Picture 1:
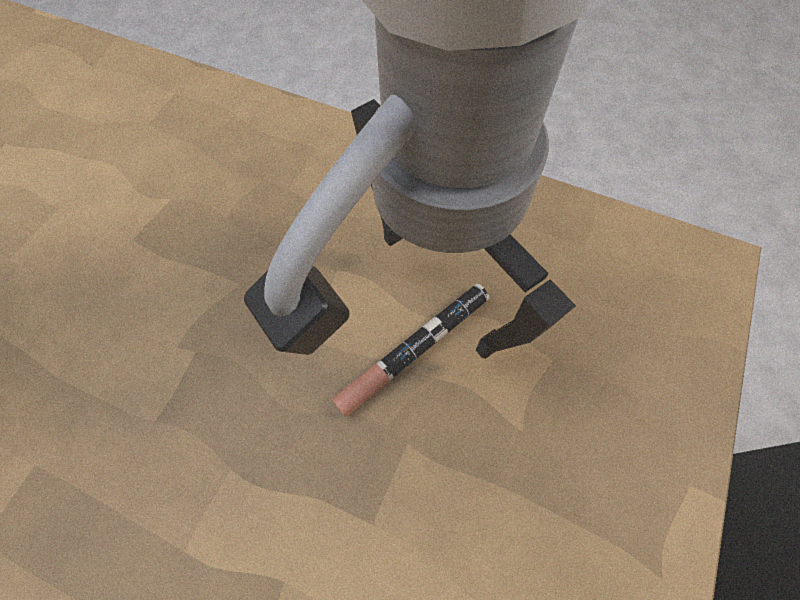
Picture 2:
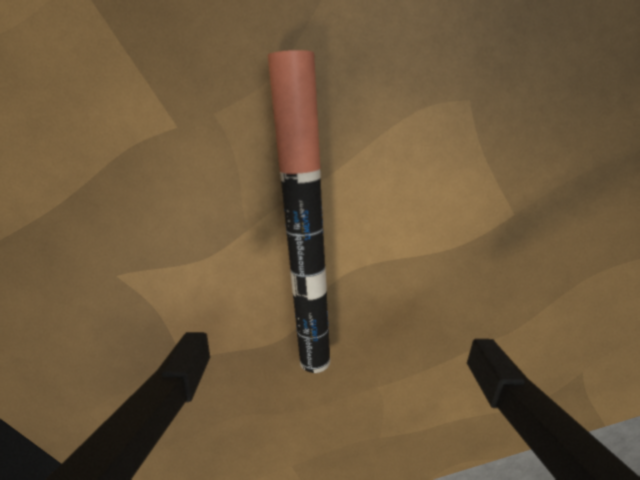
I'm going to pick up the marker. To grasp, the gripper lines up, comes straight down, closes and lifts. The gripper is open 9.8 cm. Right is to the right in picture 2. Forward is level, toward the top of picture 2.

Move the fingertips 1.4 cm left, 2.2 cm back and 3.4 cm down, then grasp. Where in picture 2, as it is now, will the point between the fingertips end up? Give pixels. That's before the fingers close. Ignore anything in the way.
(306, 334)

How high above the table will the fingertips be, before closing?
0.8 cm

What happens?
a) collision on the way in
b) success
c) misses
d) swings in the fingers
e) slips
b

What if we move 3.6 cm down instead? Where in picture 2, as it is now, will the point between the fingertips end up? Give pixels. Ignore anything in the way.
(335, 294)

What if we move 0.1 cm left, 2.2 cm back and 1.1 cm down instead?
(333, 369)

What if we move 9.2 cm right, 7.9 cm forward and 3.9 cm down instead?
(575, 119)

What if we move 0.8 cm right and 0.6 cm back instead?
(361, 360)
